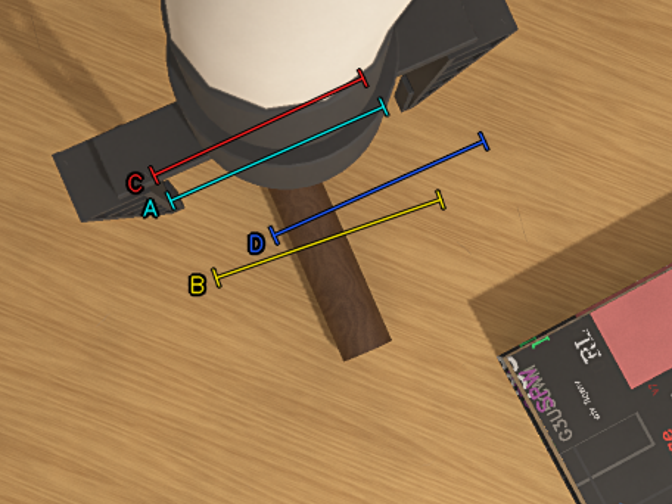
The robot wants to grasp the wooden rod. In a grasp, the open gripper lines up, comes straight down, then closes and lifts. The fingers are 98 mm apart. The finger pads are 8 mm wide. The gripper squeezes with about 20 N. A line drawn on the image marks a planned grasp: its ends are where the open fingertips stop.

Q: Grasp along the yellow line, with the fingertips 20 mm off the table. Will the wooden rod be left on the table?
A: Yes
